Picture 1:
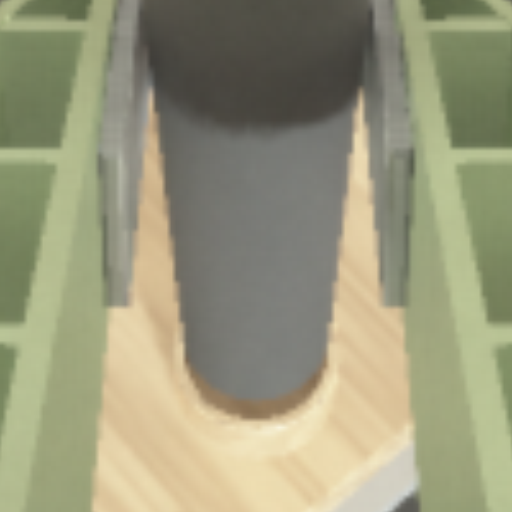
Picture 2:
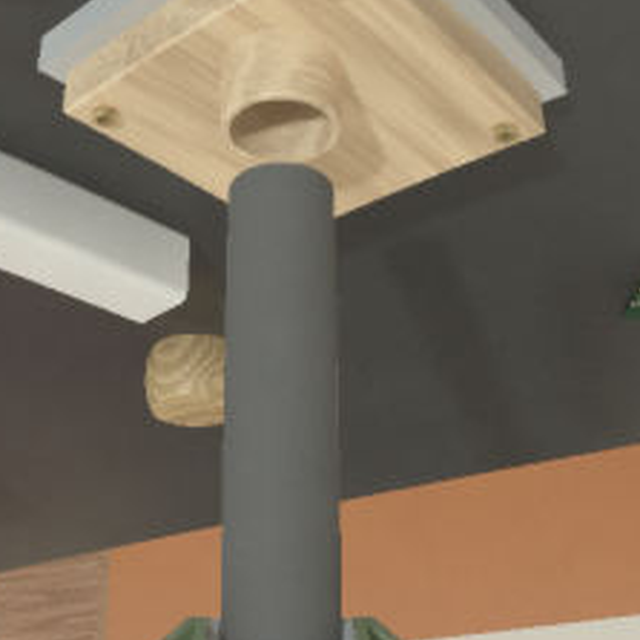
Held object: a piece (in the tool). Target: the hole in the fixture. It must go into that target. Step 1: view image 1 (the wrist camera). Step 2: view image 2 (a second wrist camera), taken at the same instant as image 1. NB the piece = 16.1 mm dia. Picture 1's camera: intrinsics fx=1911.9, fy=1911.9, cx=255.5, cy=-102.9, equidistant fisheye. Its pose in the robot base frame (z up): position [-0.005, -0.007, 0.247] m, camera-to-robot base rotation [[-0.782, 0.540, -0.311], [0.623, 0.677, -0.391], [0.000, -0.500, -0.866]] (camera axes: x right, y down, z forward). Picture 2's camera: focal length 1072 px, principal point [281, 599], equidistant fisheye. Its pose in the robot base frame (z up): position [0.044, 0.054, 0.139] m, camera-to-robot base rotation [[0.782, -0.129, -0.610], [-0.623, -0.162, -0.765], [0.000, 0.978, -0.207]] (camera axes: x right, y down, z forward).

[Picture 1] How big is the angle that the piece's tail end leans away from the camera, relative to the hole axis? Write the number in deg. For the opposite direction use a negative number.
0

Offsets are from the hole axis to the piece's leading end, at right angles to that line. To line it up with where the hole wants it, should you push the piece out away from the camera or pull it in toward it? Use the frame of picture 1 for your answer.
Push out

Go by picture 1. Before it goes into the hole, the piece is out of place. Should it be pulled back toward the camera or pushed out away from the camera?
Pushed out

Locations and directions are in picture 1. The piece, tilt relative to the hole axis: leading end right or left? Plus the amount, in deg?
0°
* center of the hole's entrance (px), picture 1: [256, 351]
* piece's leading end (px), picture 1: [255, 329]
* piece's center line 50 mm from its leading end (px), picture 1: [255, 157]
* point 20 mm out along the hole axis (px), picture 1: [256, 298]
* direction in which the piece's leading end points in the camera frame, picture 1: [0.00, 0.50, 0.87]
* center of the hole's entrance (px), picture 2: [281, 131]
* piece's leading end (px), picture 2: [281, 192]
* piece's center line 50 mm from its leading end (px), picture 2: [281, 502]
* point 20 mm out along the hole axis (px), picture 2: [281, 235]
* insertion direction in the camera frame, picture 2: [0.00, -0.98, 0.21]
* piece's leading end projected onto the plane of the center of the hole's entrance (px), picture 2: [281, 126]
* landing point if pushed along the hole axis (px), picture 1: [255, 362]
